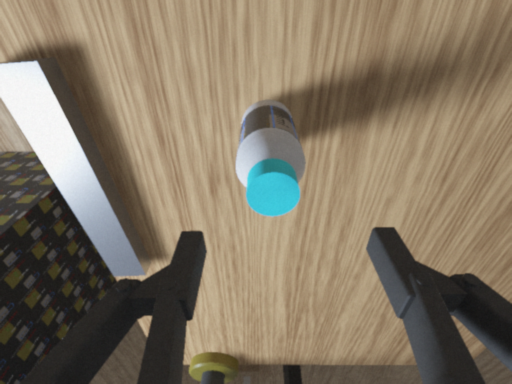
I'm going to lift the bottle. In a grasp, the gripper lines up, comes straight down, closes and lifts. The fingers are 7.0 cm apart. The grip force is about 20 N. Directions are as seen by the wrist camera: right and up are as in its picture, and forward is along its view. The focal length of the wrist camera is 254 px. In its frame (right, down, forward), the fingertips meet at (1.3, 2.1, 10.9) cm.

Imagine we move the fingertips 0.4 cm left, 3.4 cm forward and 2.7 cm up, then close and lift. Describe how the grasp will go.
It's held firmly, and lifts cleanly.

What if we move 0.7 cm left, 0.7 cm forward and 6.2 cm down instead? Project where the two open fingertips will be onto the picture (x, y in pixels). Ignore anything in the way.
(192, 373) and (345, 372)

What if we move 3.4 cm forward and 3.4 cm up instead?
(217, 169) and (341, 166)

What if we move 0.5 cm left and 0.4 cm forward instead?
(196, 239) and (352, 236)

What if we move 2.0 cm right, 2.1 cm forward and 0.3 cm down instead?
(251, 238) and (388, 236)

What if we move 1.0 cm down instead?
(205, 263) and (368, 261)

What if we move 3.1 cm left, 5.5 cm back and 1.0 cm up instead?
(10, 245) and (334, 239)

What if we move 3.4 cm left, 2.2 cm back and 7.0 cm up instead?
(93, 50) and (296, 42)

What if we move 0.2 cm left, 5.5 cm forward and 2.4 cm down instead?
(219, 262) and (327, 260)
